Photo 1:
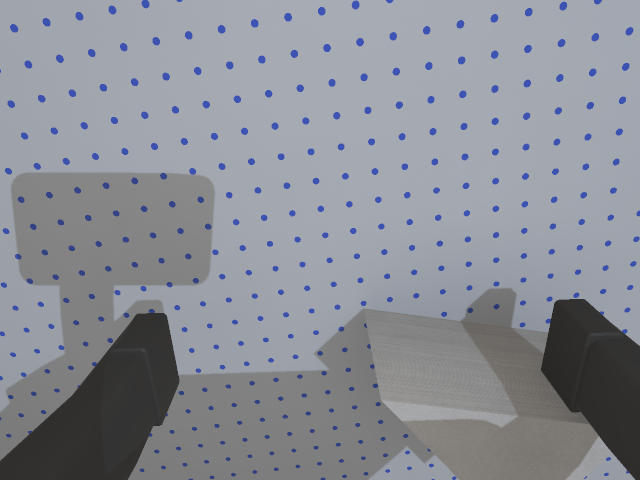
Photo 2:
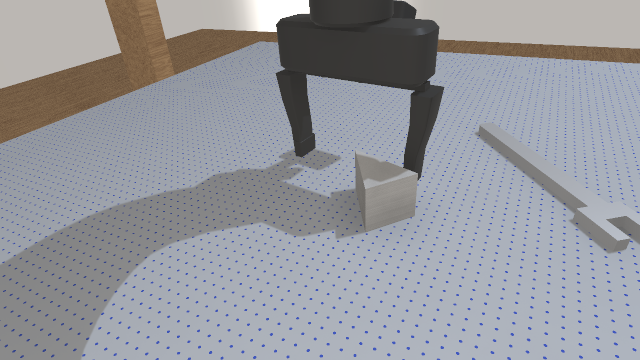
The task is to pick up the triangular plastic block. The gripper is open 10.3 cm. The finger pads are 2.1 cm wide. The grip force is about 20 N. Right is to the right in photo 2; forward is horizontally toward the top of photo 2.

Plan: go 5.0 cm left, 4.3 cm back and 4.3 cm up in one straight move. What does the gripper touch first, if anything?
The triangular plastic block
